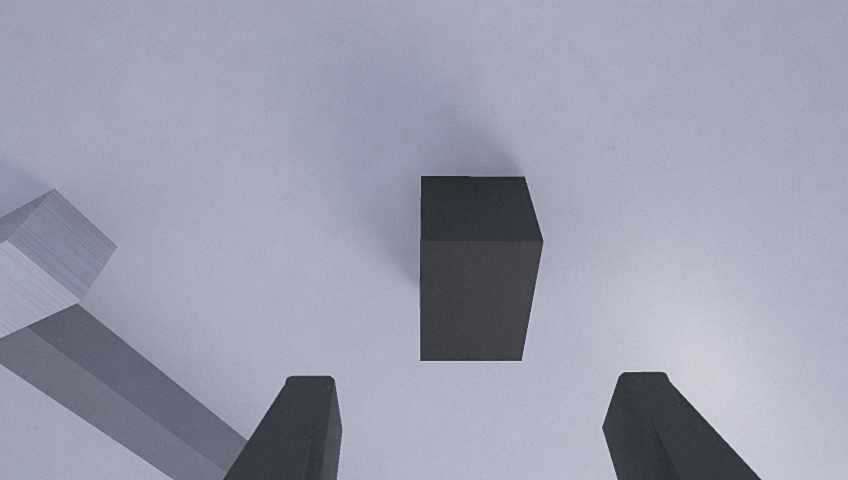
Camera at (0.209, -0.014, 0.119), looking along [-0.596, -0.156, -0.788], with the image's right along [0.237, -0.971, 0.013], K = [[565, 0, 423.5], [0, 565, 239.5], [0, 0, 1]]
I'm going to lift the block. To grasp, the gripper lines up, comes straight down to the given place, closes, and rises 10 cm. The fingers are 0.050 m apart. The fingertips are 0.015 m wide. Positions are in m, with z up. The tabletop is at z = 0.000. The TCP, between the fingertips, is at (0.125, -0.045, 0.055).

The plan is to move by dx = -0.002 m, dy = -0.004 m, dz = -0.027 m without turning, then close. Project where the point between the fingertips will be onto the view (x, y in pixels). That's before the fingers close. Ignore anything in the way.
(480, 309)

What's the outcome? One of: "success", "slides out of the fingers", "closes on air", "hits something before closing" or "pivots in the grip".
closes on air
